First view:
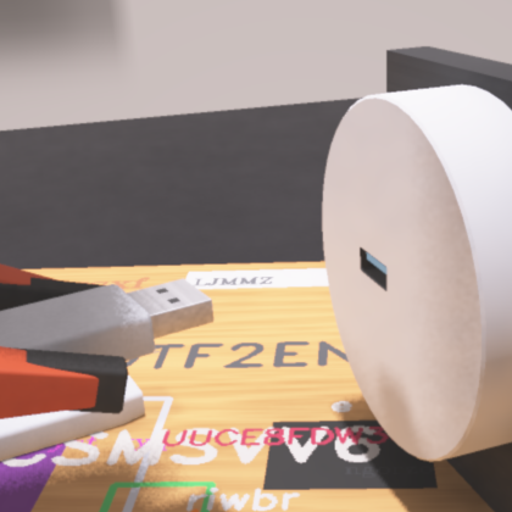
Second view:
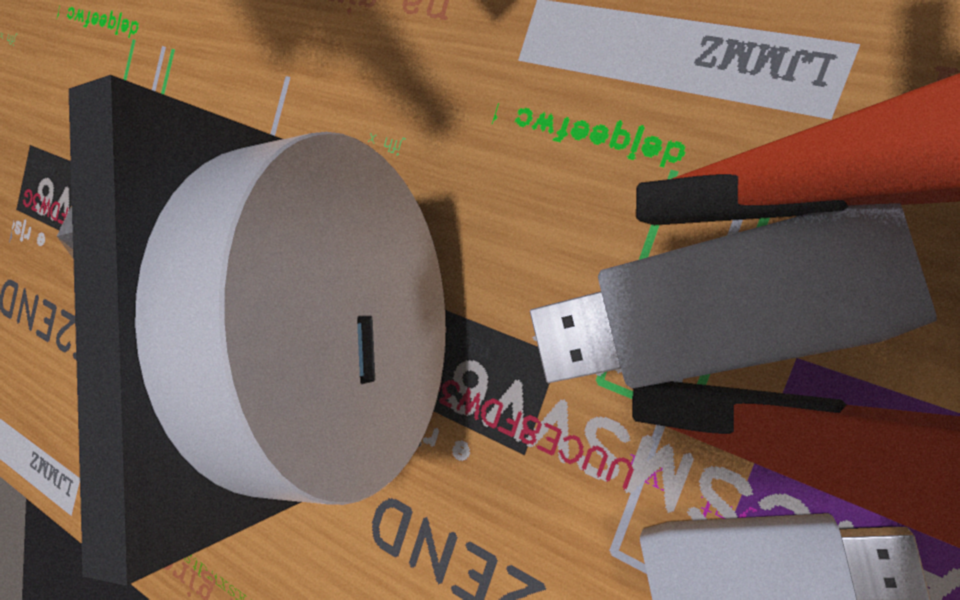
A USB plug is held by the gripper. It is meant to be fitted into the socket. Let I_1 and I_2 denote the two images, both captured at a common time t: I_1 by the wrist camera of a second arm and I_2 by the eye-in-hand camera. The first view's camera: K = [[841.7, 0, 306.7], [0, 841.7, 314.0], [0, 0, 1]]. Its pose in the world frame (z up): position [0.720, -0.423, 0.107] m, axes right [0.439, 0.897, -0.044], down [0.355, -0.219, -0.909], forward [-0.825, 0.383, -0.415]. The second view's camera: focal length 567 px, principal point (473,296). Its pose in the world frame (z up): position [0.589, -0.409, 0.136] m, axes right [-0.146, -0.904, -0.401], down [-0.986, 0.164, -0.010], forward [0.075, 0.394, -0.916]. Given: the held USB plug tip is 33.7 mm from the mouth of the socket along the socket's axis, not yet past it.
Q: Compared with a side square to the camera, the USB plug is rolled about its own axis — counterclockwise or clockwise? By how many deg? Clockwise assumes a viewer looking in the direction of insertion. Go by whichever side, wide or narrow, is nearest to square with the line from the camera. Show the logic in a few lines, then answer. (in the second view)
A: Across its leading end, its midline runs from (533,309) to (550,382)
Square to the camera, that would run from (533,309) to (550,382)
So it's rolled about 0°
Answer: 0°

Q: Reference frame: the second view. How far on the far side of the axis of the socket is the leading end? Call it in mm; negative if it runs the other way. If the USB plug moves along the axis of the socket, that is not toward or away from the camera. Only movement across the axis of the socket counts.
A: 0.0

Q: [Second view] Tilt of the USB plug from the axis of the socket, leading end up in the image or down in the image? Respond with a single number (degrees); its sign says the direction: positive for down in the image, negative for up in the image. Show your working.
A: Leading end at (541,345)
50 mm back along its center line: (907,261)
If it were straight, that would be at (922,334)
The difference has a component of 73.6 px up in the image
At about 7.87 px/mm, that's 73.6 / 7.87 = 9.4 mm
Its rear end leans asin(9.4 / 50) = 11° that way, so its leading end points down in the image
Answer: 11

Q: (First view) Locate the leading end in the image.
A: (199,299)

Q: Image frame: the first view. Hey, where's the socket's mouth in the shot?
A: (373,268)

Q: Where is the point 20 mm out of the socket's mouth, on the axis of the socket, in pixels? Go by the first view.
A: (272,286)

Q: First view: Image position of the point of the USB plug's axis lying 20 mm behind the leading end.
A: (89,328)

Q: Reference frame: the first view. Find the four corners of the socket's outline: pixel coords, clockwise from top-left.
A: (359,246), (387,267), (387,292), (360,270)

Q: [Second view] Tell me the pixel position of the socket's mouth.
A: (366,349)

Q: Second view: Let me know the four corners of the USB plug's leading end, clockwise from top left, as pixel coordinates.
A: (528,309), (537,309), (554,380), (546,383)

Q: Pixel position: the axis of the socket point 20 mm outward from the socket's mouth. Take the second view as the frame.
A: (464,346)

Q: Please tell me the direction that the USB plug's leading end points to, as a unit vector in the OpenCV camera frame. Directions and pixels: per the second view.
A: [-0.89, 0.25, 0.38]

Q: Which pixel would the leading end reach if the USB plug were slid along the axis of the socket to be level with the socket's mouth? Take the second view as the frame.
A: (366,350)

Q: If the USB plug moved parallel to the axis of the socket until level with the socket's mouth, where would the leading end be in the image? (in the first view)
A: (372,268)
